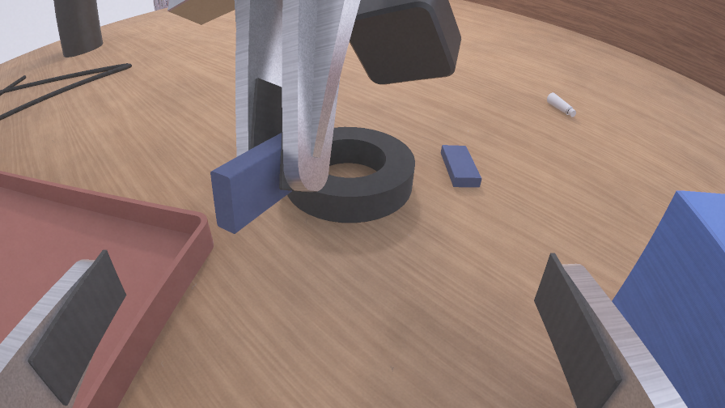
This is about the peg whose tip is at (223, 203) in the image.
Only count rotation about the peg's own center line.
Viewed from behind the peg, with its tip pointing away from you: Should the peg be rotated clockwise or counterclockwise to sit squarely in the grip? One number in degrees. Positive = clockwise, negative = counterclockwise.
19
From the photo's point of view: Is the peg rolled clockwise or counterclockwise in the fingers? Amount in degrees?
Clockwise, 19 degrees
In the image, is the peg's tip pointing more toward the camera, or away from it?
Toward
